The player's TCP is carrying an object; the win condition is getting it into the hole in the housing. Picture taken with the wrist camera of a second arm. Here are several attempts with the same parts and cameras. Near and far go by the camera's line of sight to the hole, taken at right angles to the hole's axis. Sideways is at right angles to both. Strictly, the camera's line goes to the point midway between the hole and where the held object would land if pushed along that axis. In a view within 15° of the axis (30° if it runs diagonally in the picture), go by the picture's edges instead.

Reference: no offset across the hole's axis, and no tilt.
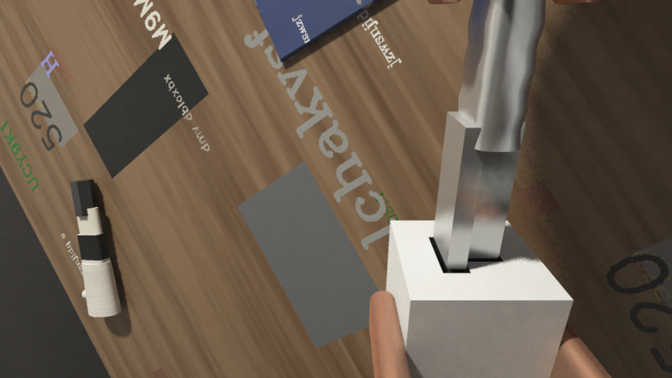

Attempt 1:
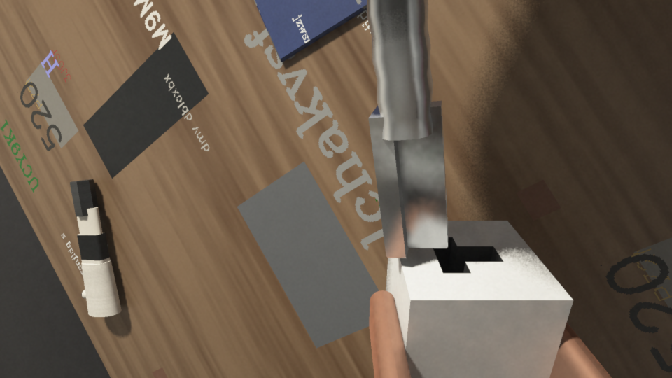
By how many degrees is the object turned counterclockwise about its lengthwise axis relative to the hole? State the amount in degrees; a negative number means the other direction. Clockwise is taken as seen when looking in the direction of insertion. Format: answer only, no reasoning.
-16
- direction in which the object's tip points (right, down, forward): [0.16, 0.90, 0.40]
